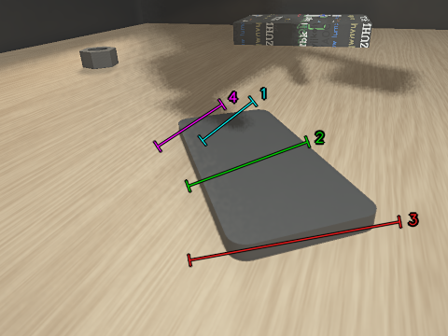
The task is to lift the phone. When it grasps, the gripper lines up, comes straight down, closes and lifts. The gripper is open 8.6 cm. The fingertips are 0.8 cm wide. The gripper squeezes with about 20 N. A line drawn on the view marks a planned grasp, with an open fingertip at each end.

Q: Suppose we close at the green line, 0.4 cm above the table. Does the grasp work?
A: Yes
